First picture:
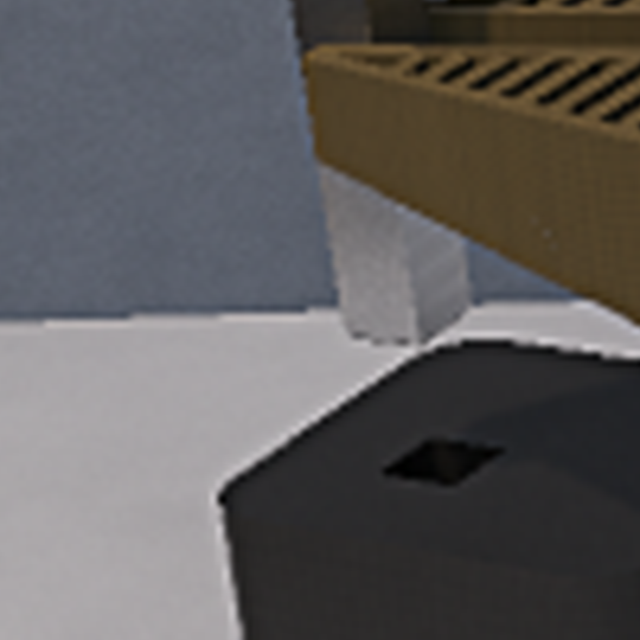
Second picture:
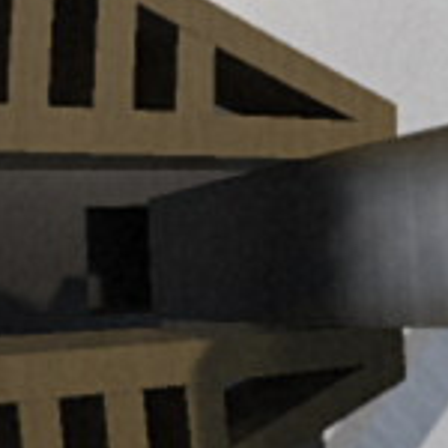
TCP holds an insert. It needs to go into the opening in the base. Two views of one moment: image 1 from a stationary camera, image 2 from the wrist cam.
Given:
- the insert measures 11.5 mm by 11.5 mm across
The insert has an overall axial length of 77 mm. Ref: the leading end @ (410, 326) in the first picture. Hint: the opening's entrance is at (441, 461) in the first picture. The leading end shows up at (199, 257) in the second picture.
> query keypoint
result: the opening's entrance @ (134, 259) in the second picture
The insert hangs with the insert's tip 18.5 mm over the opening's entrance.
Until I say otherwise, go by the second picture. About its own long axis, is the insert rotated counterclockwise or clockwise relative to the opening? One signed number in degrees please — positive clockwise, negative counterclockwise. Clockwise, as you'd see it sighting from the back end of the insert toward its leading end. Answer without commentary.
0

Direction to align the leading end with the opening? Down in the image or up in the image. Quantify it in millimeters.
down, 0.2 mm

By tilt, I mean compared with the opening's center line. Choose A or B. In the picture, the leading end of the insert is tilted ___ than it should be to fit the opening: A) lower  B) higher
A

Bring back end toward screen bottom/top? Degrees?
Toward screen bottom, 2°

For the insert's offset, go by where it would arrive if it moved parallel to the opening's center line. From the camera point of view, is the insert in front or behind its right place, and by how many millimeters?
Behind, 1.9 mm

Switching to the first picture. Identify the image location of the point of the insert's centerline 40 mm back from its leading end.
(362, 28)

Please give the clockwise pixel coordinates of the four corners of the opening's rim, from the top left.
(376, 474), (430, 436), (506, 449), (453, 487)

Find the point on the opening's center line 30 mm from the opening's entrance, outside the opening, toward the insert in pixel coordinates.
(411, 243)

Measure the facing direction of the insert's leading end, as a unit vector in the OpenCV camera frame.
[0.20, 0.88, 0.42]

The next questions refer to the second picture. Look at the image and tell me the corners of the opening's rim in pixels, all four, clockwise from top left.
(85, 205), (179, 204), (183, 311), (89, 316)

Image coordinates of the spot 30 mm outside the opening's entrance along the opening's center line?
(220, 259)

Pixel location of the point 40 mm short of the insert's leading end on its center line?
(376, 239)

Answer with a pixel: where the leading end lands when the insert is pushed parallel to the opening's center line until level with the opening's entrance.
(149, 257)

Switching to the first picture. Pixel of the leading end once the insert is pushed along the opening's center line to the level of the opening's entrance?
(428, 460)
